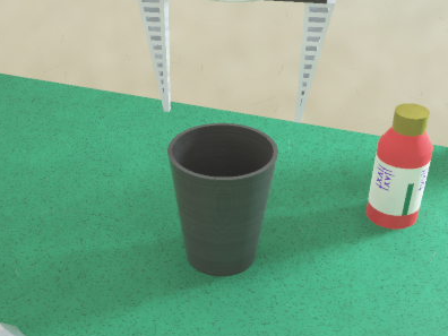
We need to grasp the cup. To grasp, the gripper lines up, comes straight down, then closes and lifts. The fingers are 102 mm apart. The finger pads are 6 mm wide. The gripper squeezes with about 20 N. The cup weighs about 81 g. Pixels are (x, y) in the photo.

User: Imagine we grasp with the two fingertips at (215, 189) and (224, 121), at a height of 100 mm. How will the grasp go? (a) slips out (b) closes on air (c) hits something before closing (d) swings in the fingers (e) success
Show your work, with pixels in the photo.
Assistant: Way in: clear.
The fingers overlap it by 3 mm from their tips.
Width at the pads: 83 mm
Once gripped, the pads press on it head-on.
Weight: about 81 g
Center of mass: (221, 207), 5 mm horizontally from the middle of where it's gripped
The pads can hold that.
Answer: e
